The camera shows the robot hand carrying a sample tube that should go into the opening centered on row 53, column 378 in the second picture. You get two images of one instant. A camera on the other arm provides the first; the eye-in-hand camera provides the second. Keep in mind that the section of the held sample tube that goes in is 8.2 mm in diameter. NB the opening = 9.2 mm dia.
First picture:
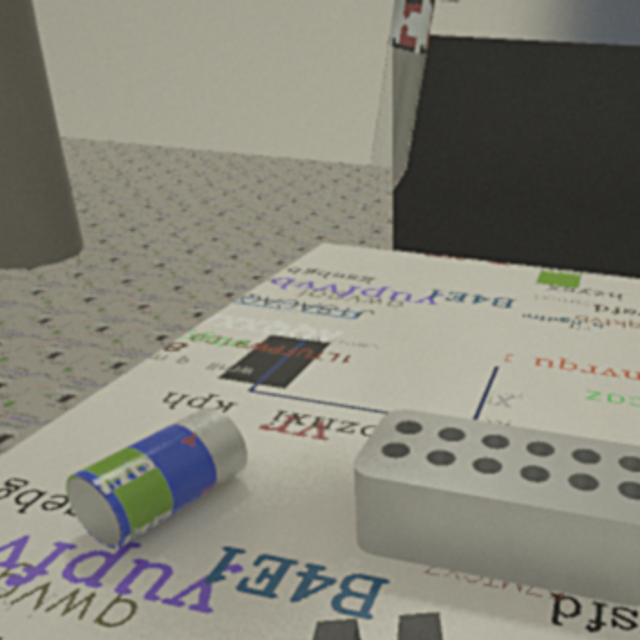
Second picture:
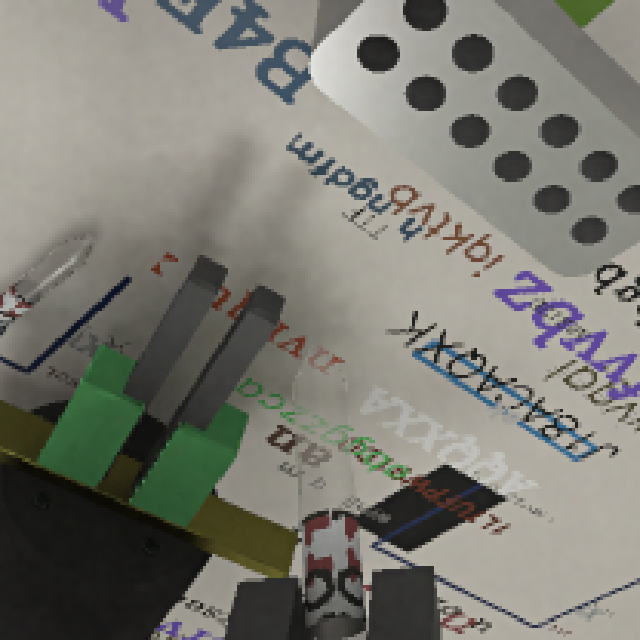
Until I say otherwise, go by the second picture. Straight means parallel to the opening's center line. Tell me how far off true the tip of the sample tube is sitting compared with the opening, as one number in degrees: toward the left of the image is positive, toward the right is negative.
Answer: 8°
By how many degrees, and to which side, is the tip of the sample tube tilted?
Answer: 8° to the left
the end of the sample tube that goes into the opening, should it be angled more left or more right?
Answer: right
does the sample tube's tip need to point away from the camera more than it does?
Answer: yes
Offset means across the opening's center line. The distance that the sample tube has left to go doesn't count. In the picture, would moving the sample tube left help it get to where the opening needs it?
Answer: No
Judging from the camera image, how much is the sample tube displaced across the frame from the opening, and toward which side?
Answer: 6.6 mm toward the left
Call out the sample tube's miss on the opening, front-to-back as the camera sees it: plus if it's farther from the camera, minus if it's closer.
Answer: +7.9 mm
